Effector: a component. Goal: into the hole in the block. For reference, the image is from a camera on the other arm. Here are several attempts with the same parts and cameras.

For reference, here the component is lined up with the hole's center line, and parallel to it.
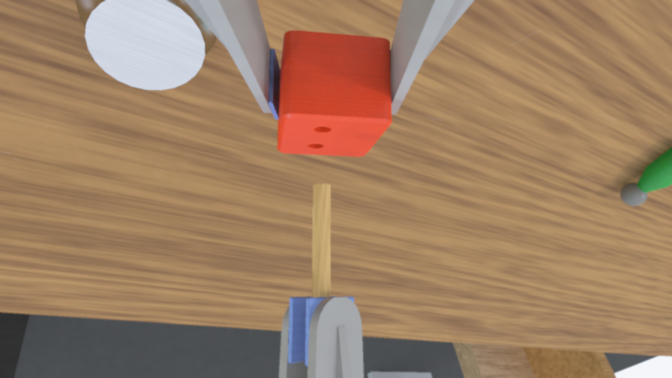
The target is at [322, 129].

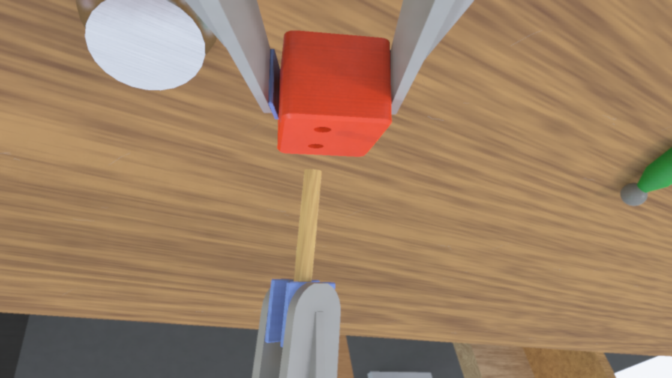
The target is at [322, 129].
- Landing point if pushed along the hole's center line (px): [313, 128]
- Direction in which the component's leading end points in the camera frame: [0.09, -0.99, 0.14]

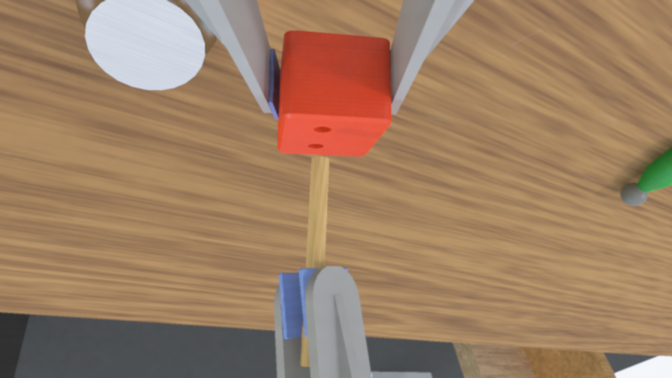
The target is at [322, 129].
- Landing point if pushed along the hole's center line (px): [320, 126]
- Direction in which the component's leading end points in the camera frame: [0.04, -0.97, 0.25]

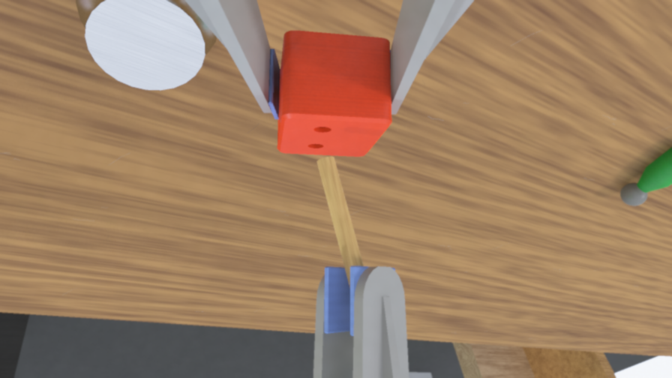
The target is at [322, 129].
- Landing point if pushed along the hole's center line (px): [325, 125]
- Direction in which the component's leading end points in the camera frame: [-0.25, -0.94, 0.21]

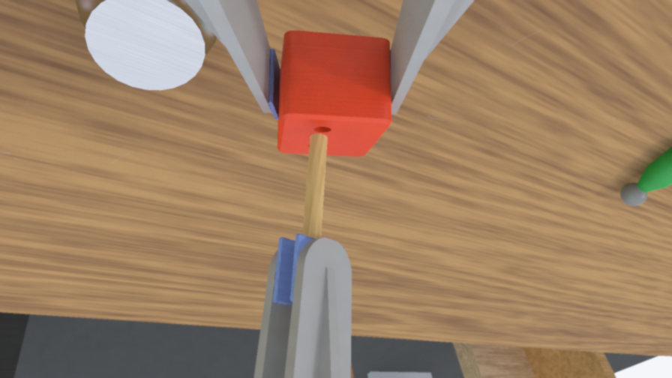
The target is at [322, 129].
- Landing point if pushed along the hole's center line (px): [319, 128]
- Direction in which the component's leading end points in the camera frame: [0.06, -0.93, 0.35]

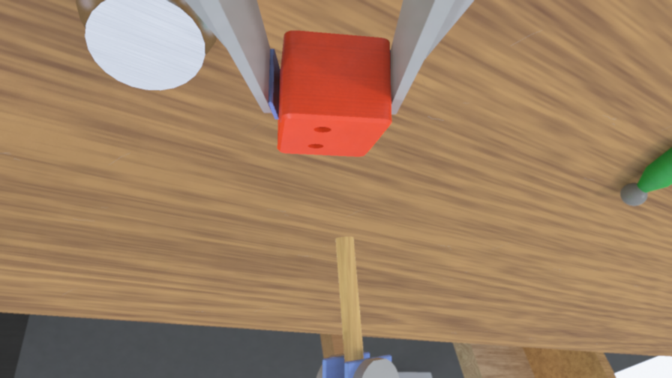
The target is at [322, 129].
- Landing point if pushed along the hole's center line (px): [344, 128]
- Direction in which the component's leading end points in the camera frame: [-0.07, -0.96, 0.26]

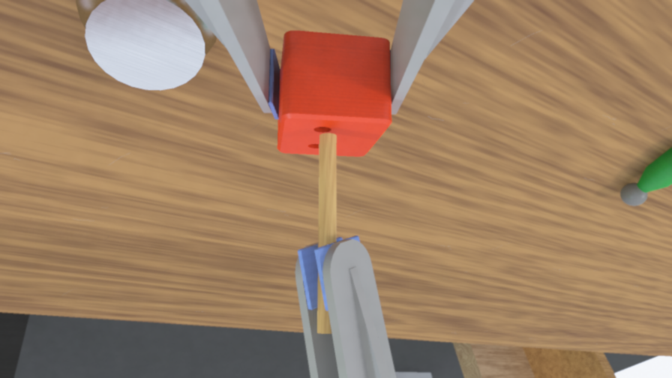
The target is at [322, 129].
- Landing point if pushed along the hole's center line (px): [328, 129]
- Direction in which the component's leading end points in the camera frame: [0.01, -0.98, 0.21]

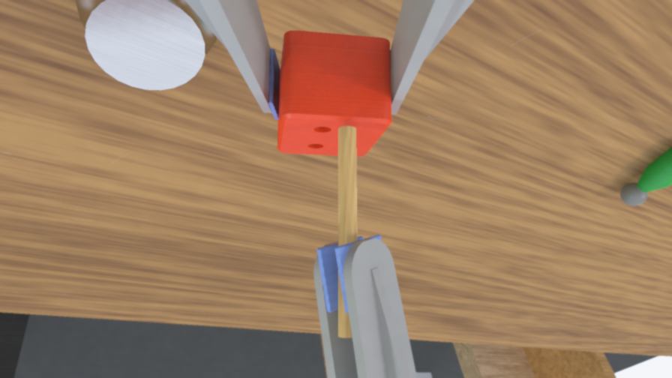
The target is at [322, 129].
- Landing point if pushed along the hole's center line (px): [347, 121]
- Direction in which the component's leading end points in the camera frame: [0.00, -0.98, 0.20]
